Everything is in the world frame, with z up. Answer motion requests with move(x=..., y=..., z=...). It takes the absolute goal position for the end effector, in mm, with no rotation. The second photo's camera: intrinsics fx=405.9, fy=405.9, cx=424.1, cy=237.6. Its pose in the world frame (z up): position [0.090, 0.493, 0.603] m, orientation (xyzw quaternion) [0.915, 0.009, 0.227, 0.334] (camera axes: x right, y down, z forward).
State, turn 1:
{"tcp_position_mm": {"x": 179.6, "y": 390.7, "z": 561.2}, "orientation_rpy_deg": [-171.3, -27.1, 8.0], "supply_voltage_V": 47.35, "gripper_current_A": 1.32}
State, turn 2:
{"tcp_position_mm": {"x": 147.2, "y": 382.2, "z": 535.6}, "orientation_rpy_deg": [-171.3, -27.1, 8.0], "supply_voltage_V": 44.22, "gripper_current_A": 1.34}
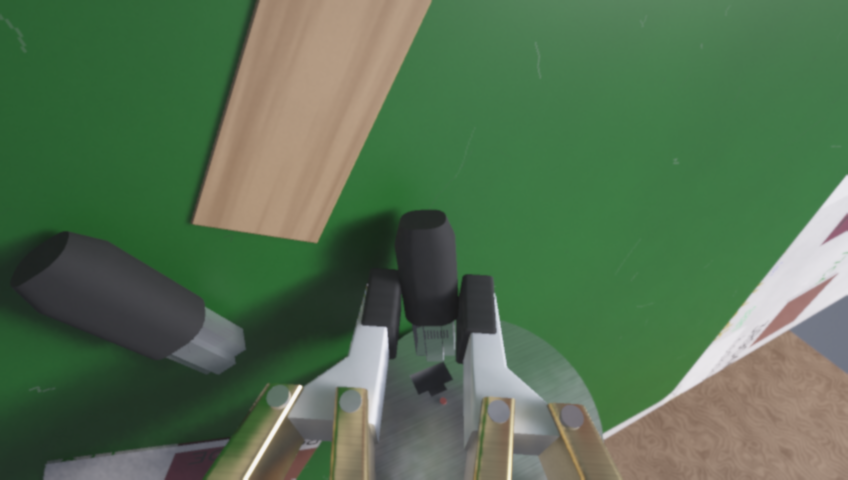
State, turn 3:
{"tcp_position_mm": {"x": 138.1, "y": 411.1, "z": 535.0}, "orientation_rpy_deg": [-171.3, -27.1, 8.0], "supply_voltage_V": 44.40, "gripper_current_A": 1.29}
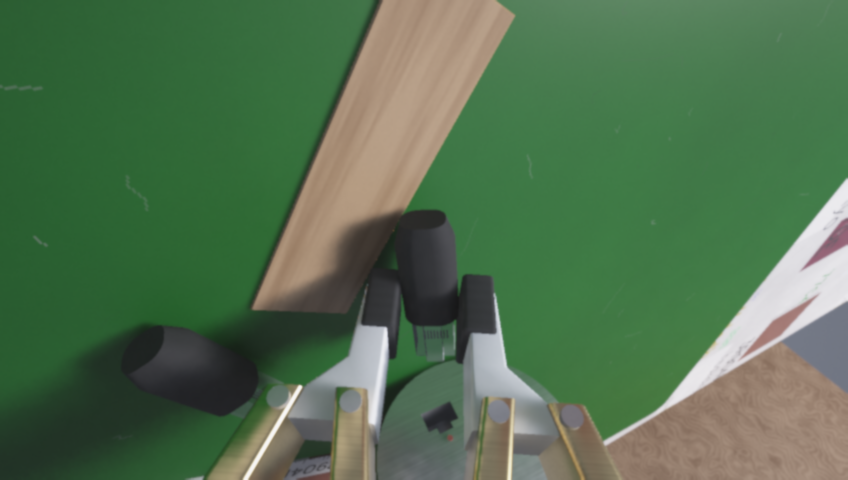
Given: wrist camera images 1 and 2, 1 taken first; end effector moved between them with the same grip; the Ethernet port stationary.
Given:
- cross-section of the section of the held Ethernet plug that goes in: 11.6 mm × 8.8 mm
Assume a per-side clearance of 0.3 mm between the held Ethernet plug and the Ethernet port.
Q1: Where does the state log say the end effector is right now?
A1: {"x": 138.1, "y": 411.1, "z": 535.0}
